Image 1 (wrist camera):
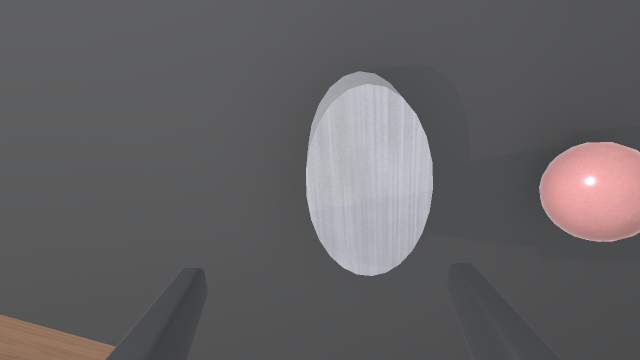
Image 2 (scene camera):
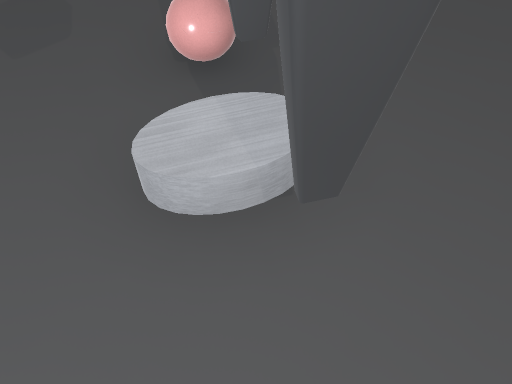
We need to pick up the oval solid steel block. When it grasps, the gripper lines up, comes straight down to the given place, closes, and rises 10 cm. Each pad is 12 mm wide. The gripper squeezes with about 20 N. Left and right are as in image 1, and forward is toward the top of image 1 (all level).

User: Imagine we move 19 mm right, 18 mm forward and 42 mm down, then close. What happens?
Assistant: It's held firmly, and lifts cleanly.

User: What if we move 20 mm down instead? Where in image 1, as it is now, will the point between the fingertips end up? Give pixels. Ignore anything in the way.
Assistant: (325, 243)

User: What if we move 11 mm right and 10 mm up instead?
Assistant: (364, 301)
